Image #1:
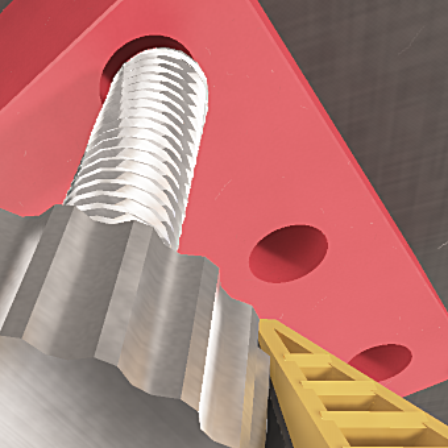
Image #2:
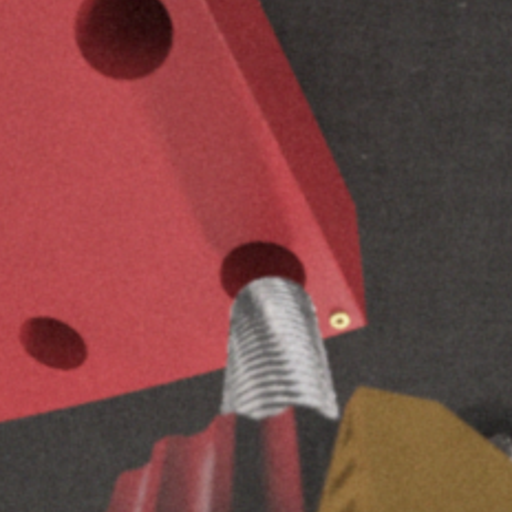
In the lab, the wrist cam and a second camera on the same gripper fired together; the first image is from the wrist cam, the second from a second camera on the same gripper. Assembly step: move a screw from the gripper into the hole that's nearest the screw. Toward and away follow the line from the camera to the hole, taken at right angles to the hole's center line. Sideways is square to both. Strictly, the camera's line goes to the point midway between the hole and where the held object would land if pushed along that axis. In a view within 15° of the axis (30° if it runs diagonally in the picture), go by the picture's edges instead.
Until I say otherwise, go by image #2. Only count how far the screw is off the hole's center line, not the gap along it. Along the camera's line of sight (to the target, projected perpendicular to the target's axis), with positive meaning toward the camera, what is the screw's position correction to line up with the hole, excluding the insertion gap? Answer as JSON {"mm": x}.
{"mm": 1.6}
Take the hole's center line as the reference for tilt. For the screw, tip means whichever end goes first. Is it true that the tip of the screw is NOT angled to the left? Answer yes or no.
no
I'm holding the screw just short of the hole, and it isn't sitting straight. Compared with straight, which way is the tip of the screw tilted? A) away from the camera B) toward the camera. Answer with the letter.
A
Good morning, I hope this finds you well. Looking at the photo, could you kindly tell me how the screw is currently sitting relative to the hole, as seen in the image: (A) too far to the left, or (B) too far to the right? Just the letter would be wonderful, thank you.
B
